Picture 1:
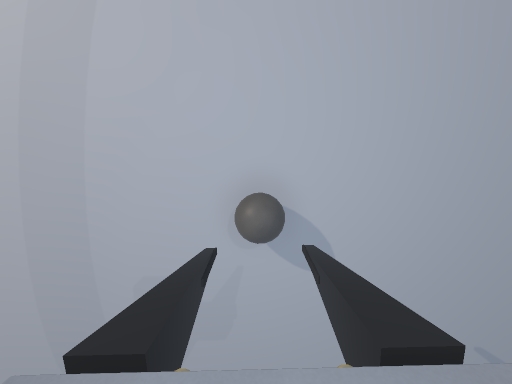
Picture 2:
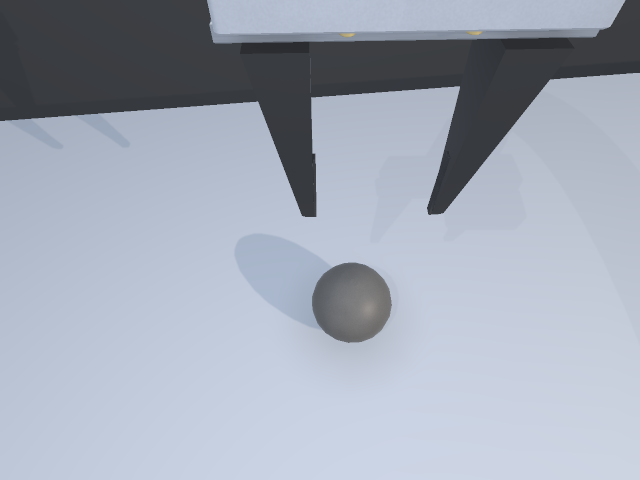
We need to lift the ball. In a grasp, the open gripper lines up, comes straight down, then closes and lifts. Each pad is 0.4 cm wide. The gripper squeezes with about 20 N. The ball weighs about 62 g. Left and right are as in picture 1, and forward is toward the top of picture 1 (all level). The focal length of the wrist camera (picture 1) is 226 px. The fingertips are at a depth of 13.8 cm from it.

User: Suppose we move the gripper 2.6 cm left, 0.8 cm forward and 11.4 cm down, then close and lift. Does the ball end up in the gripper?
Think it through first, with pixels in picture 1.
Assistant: Open fingertips: [211, 199] and [258, 197]
Their height above the table: 3.6 cm
Way in: a finger hits the ball at [259, 201].
Answer: No.

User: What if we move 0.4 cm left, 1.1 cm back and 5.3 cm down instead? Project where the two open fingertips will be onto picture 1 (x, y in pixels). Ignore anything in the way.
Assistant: [222, 236] and [284, 234]

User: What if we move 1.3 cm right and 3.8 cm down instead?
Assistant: [241, 229] and [308, 227]

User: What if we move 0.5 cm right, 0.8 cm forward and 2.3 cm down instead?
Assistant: [229, 226] and [303, 224]

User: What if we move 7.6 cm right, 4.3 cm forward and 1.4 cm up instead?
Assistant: [355, 183] and [456, 180]
